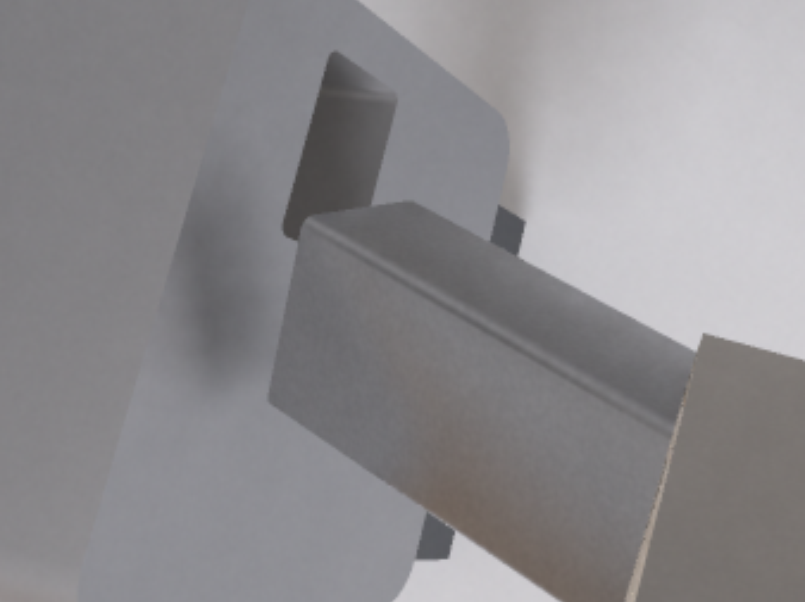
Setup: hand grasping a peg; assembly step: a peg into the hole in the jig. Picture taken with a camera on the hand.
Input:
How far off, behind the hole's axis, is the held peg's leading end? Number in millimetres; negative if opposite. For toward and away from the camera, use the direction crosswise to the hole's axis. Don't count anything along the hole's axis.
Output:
-10.4
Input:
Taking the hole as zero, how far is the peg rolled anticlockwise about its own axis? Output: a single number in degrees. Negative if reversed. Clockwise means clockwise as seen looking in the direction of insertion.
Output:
25
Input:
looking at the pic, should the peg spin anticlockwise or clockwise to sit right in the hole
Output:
clockwise
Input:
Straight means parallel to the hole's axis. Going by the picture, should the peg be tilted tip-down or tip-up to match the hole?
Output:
tip-down
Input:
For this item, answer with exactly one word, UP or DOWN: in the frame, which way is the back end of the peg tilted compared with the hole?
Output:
DOWN
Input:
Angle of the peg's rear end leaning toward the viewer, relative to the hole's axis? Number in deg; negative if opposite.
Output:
10
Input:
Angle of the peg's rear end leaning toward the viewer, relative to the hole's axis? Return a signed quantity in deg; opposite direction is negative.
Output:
10
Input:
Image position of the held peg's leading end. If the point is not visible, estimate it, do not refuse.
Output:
(344, 300)
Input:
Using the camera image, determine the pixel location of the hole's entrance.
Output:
(343, 159)
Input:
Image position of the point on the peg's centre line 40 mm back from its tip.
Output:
(585, 446)
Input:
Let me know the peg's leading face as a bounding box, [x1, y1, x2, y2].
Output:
[265, 199, 418, 407]
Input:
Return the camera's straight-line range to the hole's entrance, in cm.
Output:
17.9 cm
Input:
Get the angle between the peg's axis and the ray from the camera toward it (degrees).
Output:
51 deg
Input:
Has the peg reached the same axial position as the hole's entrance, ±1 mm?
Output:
no
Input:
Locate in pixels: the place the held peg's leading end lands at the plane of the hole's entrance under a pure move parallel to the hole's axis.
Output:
(274, 289)
